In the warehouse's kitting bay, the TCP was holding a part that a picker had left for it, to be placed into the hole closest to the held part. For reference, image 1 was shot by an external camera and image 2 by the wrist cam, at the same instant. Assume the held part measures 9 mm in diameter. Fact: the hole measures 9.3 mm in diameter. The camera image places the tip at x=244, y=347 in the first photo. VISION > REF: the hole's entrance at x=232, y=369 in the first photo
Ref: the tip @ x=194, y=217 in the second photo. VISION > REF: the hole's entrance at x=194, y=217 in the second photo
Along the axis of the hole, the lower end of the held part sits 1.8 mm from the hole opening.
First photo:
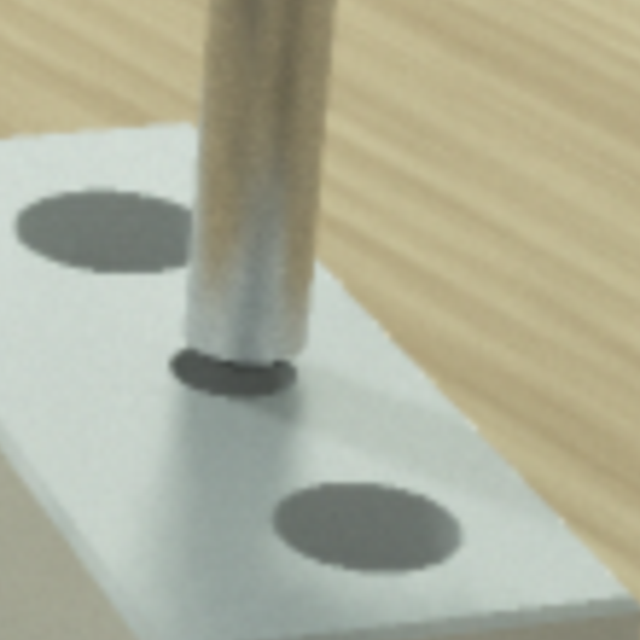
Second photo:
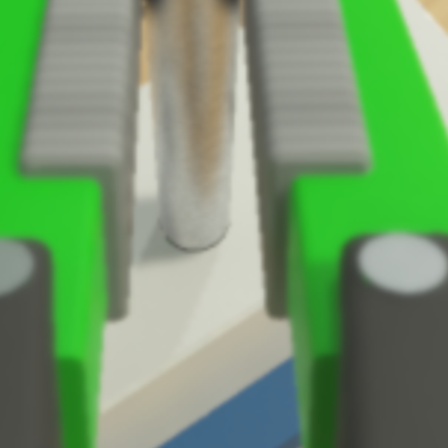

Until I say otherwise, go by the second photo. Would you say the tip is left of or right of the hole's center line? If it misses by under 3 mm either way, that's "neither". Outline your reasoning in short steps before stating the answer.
Tip at x=194, y=217, hole at x=194, y=217
Gap along the axis ≈ 1.8 mm
Pushed straight in, it lands at x=194, y=223
Its miss has a component of 0.1 px right
Scale that way ≈ 7.72 px/mm
Offset = 0.1 / 7.72 = 0.0 mm
Answer: neither
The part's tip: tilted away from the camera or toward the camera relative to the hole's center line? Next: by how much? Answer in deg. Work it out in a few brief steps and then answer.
Tip at x=194, y=217
50 mm back along its center line: x=192, y=34
If it were straight, that would be at x=191, y=35
The difference has a component of 1.2 px away from the camera
At about 9.07 px/mm, that's 1.2 / 9.07 = 0.1 mm
Its upper end leans asin(0.1 / 50) = 0° that way
Answer: 0°
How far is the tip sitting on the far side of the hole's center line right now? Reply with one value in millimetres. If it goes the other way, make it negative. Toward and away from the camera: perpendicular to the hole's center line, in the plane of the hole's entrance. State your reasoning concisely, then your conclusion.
The second photo: tip at x=194, y=217, hole at x=194, y=217
The first photo: tip at x=244, y=347, hole at x=232, y=369
Let g be the gap along the axis, d the offset away from the second photo's camera, and s the offset to the right in the second photo
s ≈ 0.0 mm
In the second photo it looks 0.0 mm out along the axis: 0.35 g + 0.94 d = 0.0
In the first photo it looks 1.6 mm out along the axis: 0.9 g + 0.07 d + 0.43 s = 1.6
Solving: g = 1.8 mm, d = -0.7 mm
Answer: -0.7
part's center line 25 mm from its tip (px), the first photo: x=270, y=28
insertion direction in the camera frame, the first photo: [-0.05, 0.93, 0.35]
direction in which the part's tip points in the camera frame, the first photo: [-0.05, 0.94, 0.35]
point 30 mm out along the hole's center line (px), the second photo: x=192, y=122
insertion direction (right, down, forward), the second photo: [0.02, 0.53, 0.85]
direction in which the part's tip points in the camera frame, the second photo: [0.02, 0.53, 0.85]
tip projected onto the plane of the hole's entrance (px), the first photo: x=242, y=370
